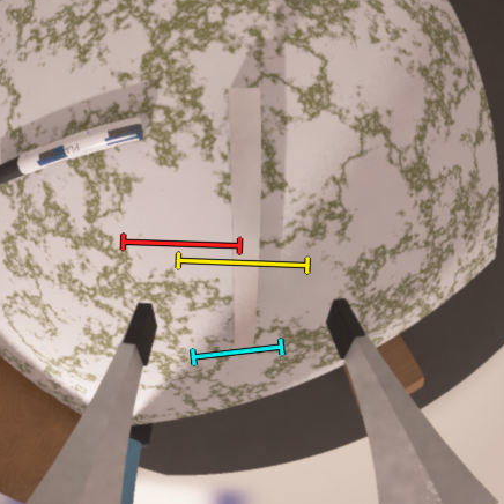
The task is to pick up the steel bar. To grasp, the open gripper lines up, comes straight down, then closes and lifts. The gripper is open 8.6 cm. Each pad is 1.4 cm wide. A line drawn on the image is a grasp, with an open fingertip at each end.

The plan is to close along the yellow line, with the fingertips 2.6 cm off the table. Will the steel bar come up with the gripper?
No
